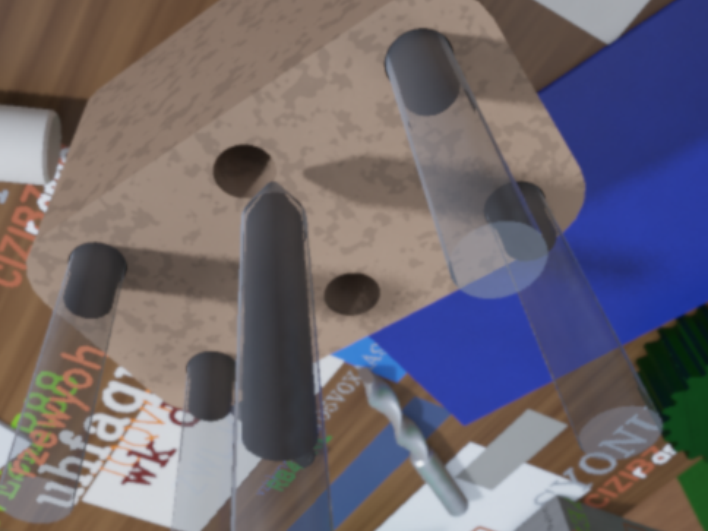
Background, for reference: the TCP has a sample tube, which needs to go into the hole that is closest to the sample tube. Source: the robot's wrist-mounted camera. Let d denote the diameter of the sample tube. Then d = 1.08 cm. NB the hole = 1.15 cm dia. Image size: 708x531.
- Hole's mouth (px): (244, 171)
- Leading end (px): (273, 187)
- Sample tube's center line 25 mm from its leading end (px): (275, 279)
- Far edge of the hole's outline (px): (244, 198)
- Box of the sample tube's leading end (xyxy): [265, 181, 281, 194]
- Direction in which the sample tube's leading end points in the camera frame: [-0.01, -0.59, 0.81]
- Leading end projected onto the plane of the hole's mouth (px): (272, 168)

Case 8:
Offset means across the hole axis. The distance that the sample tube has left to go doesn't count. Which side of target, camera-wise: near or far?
Near.

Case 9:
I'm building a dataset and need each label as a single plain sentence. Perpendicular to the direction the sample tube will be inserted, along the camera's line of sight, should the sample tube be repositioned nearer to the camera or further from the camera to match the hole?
It should be repositioned further from the camera.
